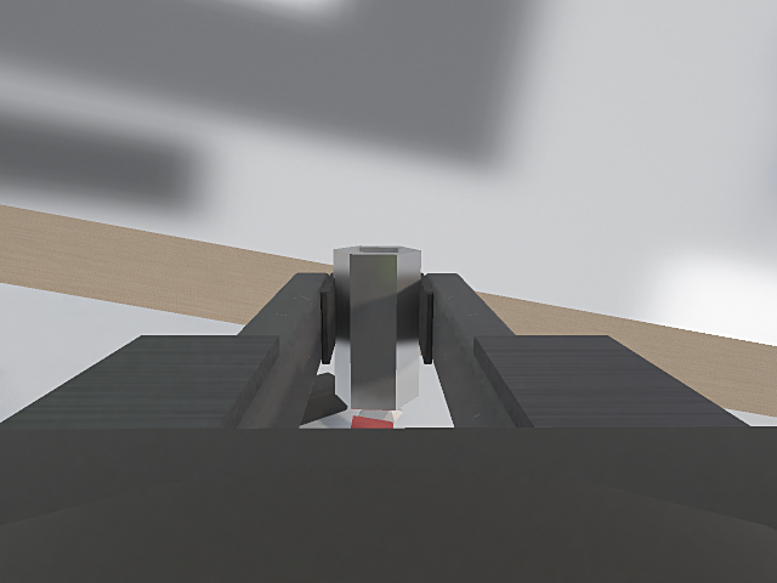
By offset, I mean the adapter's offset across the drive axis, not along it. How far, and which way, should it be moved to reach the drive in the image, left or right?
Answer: 1 mm right
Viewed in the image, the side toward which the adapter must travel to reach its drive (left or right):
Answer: Right
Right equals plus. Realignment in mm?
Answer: 1 mm
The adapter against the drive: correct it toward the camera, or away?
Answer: toward the camera
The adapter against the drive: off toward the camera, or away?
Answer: away
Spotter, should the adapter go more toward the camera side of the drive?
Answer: Yes
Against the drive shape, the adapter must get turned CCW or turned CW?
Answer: CCW
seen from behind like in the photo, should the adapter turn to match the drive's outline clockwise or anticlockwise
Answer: anticlockwise
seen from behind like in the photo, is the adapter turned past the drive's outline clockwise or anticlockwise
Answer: clockwise
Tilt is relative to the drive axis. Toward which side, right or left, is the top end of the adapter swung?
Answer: left
